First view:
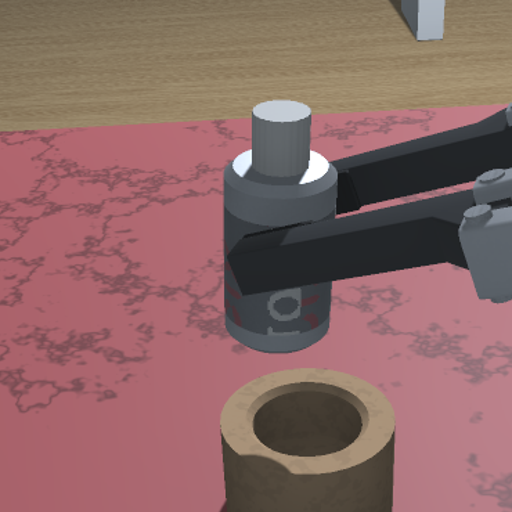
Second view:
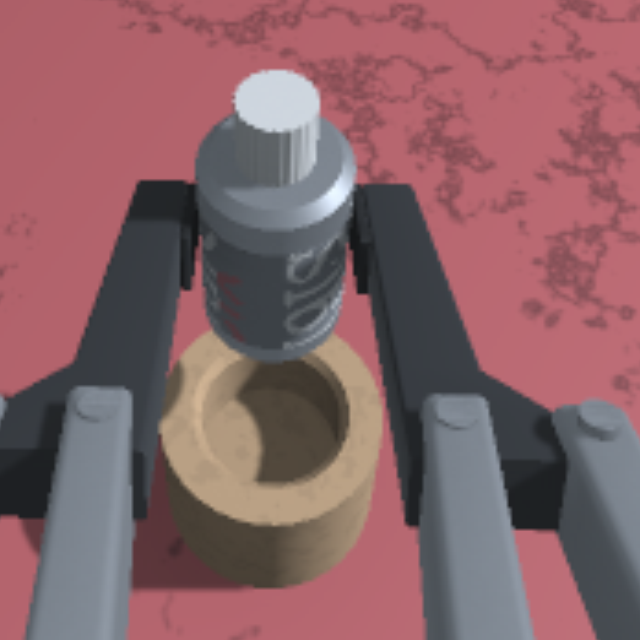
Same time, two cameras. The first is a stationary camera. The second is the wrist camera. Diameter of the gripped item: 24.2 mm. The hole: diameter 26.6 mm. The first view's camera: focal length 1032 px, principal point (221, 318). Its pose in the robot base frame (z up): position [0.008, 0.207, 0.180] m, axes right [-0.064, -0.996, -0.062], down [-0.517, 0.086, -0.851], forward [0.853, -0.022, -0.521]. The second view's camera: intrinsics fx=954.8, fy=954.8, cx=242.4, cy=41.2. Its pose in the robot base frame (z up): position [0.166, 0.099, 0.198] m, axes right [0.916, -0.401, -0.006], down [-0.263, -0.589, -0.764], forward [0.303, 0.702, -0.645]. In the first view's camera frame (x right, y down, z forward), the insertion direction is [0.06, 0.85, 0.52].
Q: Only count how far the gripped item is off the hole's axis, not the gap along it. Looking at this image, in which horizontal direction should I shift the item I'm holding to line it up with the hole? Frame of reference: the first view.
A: To the right.
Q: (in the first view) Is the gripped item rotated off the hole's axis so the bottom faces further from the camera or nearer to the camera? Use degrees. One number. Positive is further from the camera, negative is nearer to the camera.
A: 1.2
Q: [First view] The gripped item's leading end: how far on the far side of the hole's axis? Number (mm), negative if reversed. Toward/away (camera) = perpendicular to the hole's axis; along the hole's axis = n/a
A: 2.2
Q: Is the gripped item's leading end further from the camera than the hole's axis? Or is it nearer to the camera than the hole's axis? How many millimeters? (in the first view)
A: Further, 2.2 mm
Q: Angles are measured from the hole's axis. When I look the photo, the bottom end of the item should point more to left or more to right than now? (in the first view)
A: right
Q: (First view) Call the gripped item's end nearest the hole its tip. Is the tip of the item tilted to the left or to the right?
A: The tip is tilted to the left.
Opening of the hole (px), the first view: (307, 417)
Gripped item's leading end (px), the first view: (276, 329)
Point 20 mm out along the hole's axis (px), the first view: (305, 348)
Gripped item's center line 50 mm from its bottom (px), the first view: (281, 126)
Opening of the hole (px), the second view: (270, 410)
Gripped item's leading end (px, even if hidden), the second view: (272, 304)
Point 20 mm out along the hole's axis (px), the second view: (272, 351)
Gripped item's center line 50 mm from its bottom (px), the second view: (276, 116)
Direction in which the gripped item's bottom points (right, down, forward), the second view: [0.01, 0.73, 0.69]
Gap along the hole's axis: 24.2 mm
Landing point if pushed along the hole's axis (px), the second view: (270, 377)
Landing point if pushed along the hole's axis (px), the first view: (280, 412)
